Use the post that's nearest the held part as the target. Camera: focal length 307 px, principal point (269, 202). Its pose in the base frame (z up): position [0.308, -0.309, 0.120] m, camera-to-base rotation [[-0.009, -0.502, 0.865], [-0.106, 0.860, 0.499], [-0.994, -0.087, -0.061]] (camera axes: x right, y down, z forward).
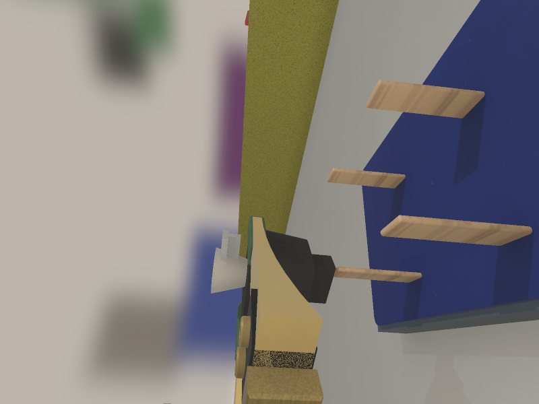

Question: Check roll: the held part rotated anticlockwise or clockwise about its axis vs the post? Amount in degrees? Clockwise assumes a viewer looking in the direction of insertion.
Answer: 39.2° anticlockwise
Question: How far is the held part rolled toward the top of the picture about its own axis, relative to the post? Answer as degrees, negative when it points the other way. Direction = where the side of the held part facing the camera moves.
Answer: 39.2
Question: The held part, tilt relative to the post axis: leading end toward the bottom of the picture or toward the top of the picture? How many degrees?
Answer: 0.6° down
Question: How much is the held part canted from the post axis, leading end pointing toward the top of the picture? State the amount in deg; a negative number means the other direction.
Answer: -0.6
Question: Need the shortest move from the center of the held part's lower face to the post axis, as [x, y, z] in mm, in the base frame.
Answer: [7.1, 0.6, 0.0]
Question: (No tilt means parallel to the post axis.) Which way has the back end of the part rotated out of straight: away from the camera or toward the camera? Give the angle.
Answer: Toward the camera, 2.9°
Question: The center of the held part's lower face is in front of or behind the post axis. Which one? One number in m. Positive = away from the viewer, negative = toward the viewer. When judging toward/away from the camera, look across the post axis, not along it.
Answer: -0.0057
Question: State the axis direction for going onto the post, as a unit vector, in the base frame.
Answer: [0.00, 0.00, -1.00]
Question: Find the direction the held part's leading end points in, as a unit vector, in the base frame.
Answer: [0.03, 0.04, -1.00]
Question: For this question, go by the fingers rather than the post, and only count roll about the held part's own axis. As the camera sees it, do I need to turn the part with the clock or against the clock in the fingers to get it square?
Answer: against
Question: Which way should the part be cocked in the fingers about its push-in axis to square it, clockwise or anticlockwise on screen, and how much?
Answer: anticlockwise, 5.3°
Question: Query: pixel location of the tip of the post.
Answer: (333, 271)
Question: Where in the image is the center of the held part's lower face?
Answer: (328, 279)
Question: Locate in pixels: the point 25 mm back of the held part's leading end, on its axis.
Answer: (281, 275)
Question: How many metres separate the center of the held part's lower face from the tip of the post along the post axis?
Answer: 0.0043 m
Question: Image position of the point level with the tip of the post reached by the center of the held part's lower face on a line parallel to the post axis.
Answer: (336, 280)
